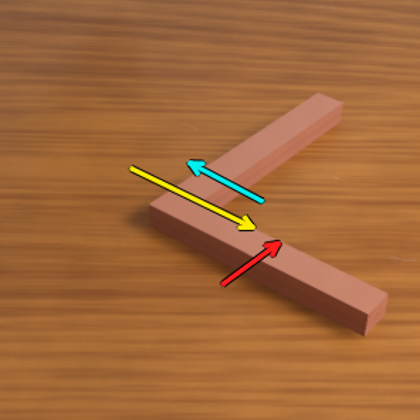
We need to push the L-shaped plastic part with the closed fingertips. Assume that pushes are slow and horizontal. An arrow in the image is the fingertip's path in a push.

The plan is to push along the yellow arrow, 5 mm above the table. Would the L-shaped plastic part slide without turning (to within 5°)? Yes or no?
No
